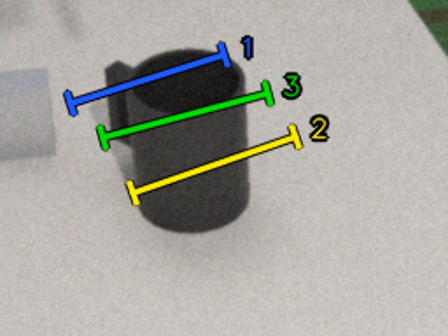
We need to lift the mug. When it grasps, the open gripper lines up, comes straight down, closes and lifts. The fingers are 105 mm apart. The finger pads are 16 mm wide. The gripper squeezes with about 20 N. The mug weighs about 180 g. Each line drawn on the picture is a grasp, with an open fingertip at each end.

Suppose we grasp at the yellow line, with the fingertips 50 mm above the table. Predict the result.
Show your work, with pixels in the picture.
Open fingertips: [133, 193] and [295, 136]
Way in: clear.
The fingers overlap it by 36 mm from their tips.
They meet a corner or a slope.
That's too steep for friction to hold.
Answer: It slips out as the fingers close.
